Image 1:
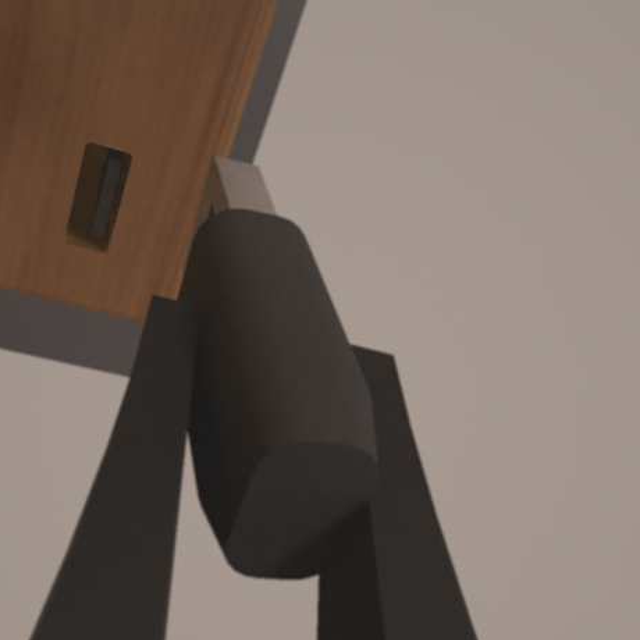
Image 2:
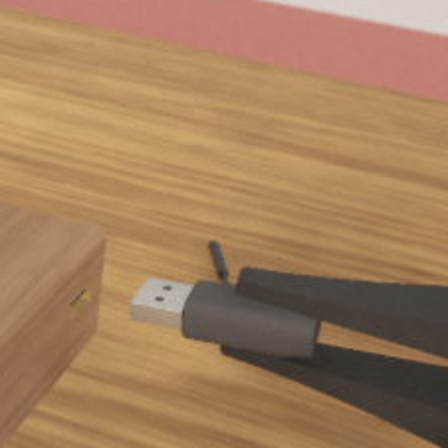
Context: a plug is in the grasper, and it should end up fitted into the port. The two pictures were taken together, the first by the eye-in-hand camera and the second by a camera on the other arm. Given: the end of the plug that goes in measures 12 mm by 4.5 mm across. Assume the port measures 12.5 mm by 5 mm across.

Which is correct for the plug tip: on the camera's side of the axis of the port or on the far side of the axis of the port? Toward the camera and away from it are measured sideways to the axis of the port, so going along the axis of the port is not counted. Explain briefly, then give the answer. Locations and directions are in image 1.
Image 1: tip at (219, 218), port at (97, 199)
Image 2: tip at (138, 298), port at (81, 300)
Let g be the gap along the axis, d the offset away from image 1's camera, and s the offset to the right in image 1
s ≈ 12.3 mm
In image 1 it looks -0.7 mm out along the axis: 0.43 g + 0.89 d - 0.12 s = -0.7
In image 2 it looks 12.0 mm out along the axis: 0.95 g + 0.22 d - 0.21 s = 12.0
Solving: g = 17.1 mm, d = -7.4 mm
Final answer: Camera's side
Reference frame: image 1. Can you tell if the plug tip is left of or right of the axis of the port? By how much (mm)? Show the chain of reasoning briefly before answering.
Tip at (219, 218), port at (97, 199)
Gap along the axis ≈ 16.9 mm
Pushed straight in, it lands at (214, 149)
Its miss has a component of 114.2 px right
Scale that way ≈ 9.3 px/mm
Offset = 114.2 / 9.3 = 12.3 mm
Final answer: 12.3 mm right
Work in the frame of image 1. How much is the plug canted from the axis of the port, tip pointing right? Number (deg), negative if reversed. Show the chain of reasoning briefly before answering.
Tip at (219, 218)
30 mm back along its center line: (274, 421)
If it were straight, that would be at (233, 415)
The difference has a component of 42.8 px right
At about 14.51 px/mm, that's 42.8 / 14.51 = 2.9 mm
Its tail end leans asin(2.9 / 30) = 6° that way, so its tip points left
Final answer: -6
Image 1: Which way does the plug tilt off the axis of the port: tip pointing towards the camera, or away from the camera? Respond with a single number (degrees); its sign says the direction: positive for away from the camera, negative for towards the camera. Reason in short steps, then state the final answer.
Tip at (219, 218)
30 mm back along its center line: (274, 421)
If it were straight, that would be at (233, 415)
The difference has a component of 5.1 px away from the camera
At about 11.59 px/mm, that's 5.1 / 11.59 = 0.4 mm
Its tail end leans asin(0.4 / 30) = 1° that way, so its tip points towards the camera
Final answer: -1
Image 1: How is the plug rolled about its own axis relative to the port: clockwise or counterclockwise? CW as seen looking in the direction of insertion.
Counterclockwise
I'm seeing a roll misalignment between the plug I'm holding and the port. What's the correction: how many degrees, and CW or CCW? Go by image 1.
2° CW
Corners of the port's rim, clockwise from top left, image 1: (86, 140), (133, 154), (107, 254), (62, 242)
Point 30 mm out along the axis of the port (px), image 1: (71, 352)
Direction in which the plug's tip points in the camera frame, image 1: [-0.20, -0.62, 0.76]
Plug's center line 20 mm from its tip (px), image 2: (226, 314)
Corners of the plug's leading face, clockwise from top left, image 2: (148, 276), (147, 294), (129, 319), (129, 301)
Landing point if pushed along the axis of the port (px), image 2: (68, 278)
